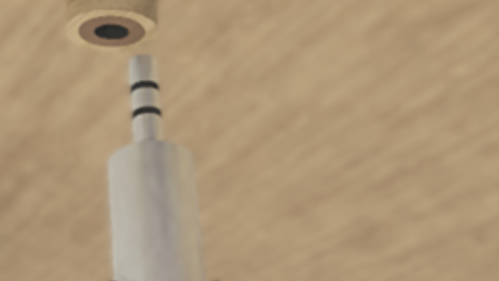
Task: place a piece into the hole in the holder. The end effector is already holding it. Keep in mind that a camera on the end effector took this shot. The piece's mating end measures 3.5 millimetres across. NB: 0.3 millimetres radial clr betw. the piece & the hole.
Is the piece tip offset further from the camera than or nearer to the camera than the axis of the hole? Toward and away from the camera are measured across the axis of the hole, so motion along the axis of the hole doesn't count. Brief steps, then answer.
Tip at (142, 58), hole at (111, 31)
Gap along the axis ≈ 1.0 mm
Pushed straight in, it lands at (142, 51)
Its miss has a component of 18.8 px further from the camera
Scale that way ≈ 3.77 px/mm
Offset = 18.8 / 3.77 = 5.0 mm
Answer: further
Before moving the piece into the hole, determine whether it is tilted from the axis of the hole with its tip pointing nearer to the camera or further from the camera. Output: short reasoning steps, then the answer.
Tip at (142, 58)
20 mm back along its center line: (154, 209)
If it were straight, that would be at (140, 218)
The difference has a component of 7.1 px nearer to the camera
At about 2.85 px/mm, that's 7.1 / 2.85 = 2.5 mm
Its tail end leans asin(2.5 / 20) = 7° that way, so its tip points further from the camera
Answer: further
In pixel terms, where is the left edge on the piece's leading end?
(132, 59)
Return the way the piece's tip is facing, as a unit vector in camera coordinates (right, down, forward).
[-0.08, -0.81, 0.58]
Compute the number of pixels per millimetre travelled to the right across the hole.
8.5
